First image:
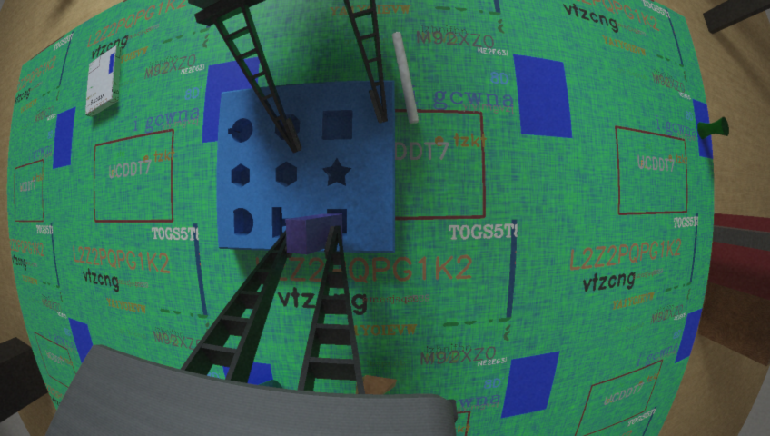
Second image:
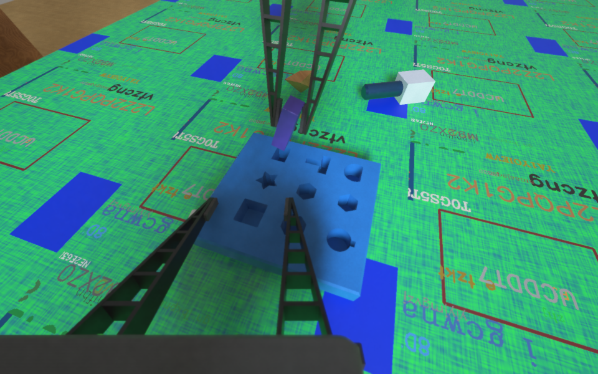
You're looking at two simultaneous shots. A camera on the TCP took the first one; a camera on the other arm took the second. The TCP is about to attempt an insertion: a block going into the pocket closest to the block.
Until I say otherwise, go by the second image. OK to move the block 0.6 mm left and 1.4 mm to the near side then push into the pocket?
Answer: No. Tilt the block's back end 16° left and 7° to the far side, pivoting on its tip. Then make that move, and slide it straight in.

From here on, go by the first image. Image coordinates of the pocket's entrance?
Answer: [336, 222]

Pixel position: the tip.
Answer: [333, 227]

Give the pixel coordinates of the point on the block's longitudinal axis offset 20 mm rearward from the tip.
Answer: [313, 232]

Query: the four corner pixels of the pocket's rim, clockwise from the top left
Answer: [326, 209], [346, 209], [347, 236], [327, 236]

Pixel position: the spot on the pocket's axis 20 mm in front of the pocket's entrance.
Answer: [330, 226]

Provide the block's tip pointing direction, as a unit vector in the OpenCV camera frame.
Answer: [0.30, -0.06, 0.95]

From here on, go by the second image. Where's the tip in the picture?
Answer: [281, 141]

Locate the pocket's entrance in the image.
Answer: [281, 153]

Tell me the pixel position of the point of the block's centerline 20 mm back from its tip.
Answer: [288, 122]

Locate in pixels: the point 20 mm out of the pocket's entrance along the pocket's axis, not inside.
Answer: [279, 133]

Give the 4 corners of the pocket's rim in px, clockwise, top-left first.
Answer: [278, 145], [291, 148], [284, 162], [271, 158]

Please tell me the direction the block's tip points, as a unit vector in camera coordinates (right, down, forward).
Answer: [-0.31, 0.47, 0.83]

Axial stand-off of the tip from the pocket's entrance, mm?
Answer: 11.2 mm

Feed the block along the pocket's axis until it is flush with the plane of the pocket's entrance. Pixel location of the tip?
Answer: [282, 152]

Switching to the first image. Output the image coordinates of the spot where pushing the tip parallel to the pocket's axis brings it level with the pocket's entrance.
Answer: [336, 225]
